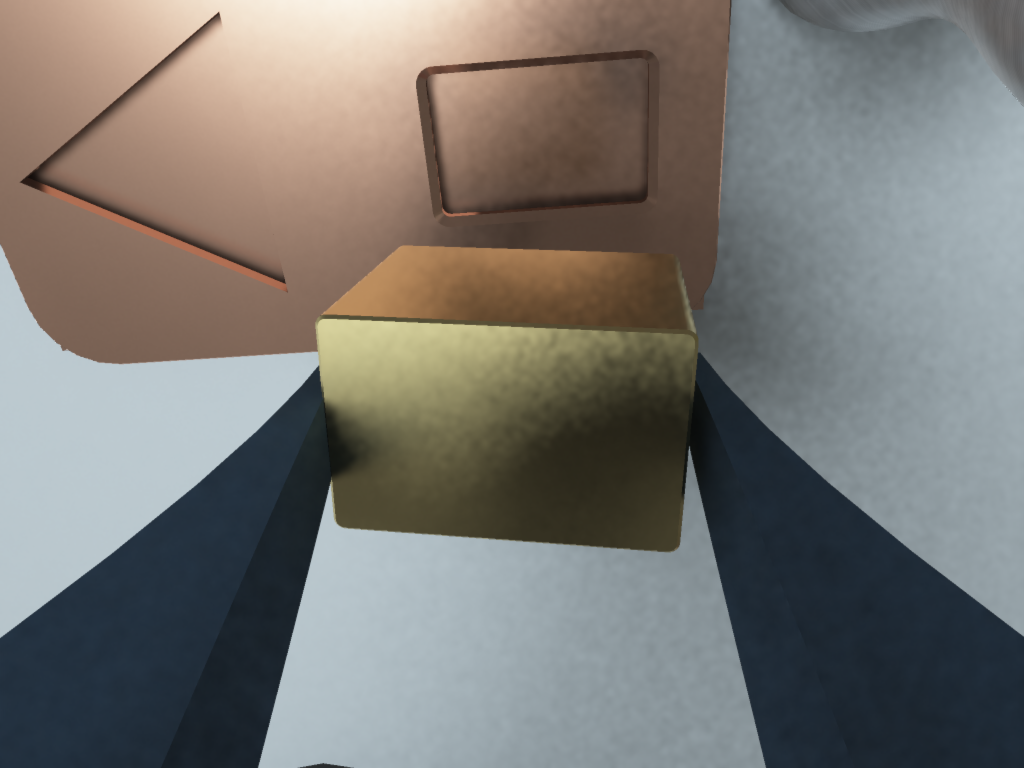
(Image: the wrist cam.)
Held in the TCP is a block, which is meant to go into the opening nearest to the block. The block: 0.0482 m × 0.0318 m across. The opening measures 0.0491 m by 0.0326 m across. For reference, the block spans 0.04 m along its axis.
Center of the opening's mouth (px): [540, 143]
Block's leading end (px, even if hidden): [534, 338]
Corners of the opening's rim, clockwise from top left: [423, 76], [650, 58], [648, 205], [442, 219]
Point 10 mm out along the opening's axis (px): [541, 156]
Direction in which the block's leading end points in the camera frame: [0.13, -0.37, 0.92]
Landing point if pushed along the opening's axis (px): [531, 219]
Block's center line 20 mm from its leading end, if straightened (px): [535, 399]
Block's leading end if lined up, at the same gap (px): [548, 241]
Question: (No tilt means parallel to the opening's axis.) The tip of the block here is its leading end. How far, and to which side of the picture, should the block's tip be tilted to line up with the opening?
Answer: 6° to the left
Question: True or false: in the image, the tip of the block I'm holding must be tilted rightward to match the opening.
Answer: False
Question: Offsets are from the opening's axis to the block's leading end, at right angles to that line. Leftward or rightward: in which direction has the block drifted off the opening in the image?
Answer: Leftward
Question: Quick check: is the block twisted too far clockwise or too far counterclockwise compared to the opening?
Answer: clockwise
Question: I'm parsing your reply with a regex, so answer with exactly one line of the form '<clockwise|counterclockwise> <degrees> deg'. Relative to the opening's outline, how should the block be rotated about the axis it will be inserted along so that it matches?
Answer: counterclockwise 4 deg
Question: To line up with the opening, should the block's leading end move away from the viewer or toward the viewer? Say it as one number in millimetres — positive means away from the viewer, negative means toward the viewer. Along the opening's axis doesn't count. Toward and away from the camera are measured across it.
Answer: -18
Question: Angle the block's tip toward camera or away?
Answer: toward
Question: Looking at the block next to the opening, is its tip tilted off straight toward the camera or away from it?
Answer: Its tip is tilted off away from the camera.
